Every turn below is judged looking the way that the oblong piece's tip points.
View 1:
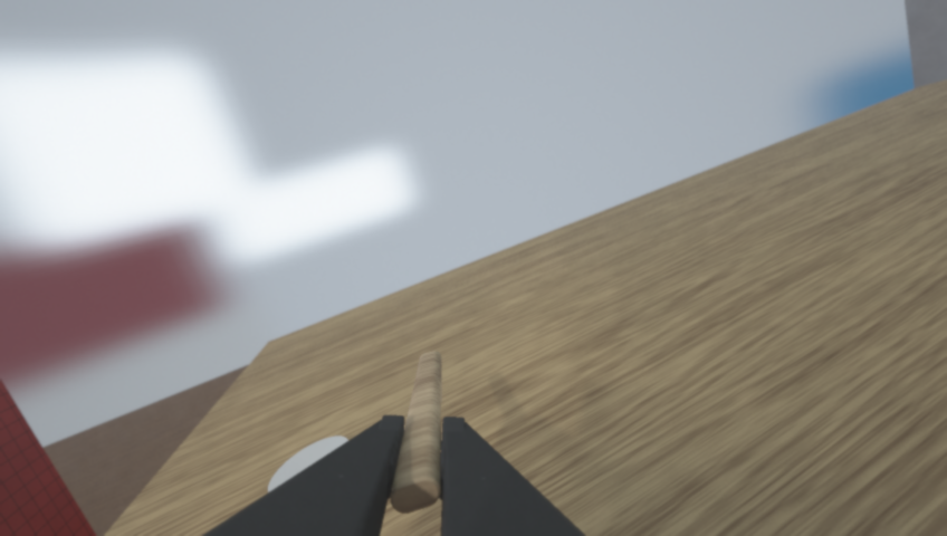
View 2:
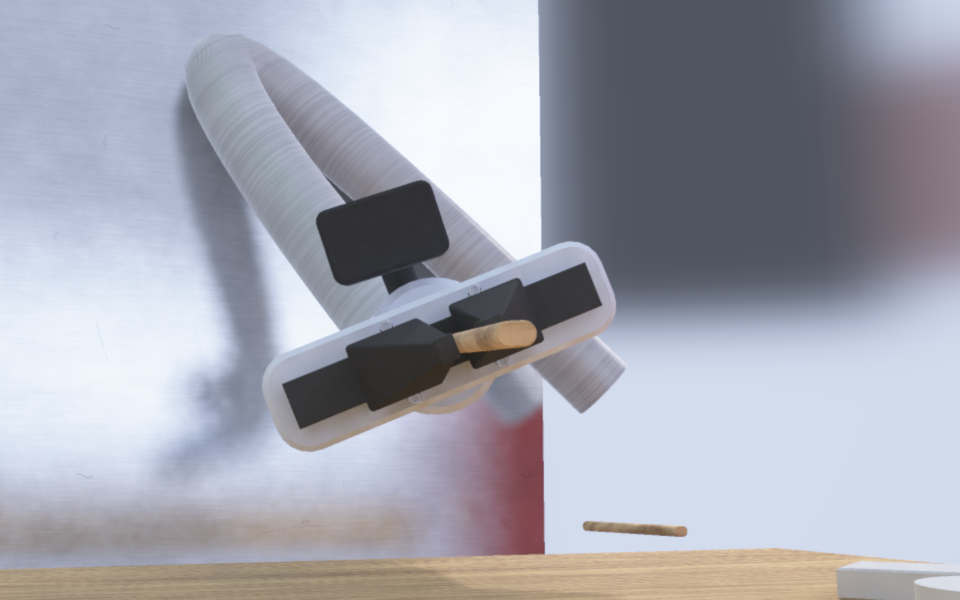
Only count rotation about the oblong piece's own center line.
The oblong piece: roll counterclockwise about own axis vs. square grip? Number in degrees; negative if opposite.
19
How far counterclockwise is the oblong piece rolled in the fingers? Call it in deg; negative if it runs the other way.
19
